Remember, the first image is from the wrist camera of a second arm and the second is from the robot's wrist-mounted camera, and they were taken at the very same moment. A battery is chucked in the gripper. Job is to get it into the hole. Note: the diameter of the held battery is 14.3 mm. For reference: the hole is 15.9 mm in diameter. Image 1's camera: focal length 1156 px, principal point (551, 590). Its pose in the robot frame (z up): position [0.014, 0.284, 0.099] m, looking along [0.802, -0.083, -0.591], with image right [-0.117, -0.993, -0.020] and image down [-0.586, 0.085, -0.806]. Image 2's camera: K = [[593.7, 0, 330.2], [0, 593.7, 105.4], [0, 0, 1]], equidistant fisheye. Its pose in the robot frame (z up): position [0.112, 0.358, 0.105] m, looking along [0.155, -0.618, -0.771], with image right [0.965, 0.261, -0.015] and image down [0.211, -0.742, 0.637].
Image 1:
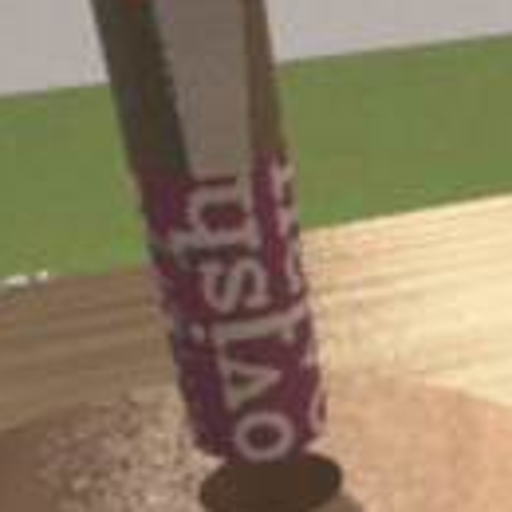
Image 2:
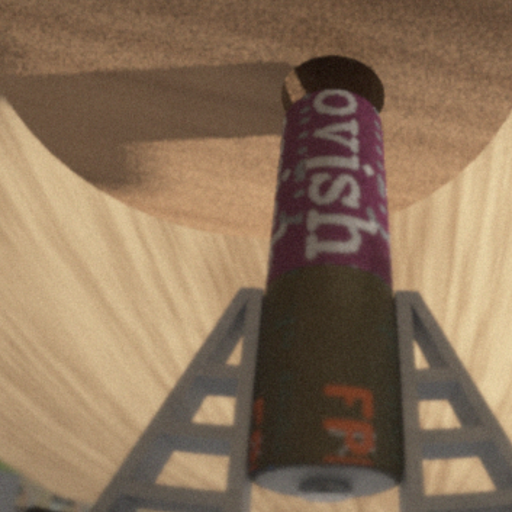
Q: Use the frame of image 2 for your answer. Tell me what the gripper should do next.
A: It's lined up and straight, so slide it straight in.
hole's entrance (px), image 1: (270, 484)
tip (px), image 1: (260, 430)
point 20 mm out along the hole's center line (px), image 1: (237, 310)
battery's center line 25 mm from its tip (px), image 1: (215, 191)
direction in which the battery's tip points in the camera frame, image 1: [0.02, 0.81, 0.59]
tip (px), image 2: (332, 126)
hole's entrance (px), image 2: (332, 98)
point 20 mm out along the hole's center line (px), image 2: (331, 196)
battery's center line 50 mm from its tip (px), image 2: (325, 485)
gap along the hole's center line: 6.6 mm
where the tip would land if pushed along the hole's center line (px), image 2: (332, 98)
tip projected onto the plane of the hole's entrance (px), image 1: (270, 484)
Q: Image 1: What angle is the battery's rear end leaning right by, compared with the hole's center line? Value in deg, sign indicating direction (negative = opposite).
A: 0
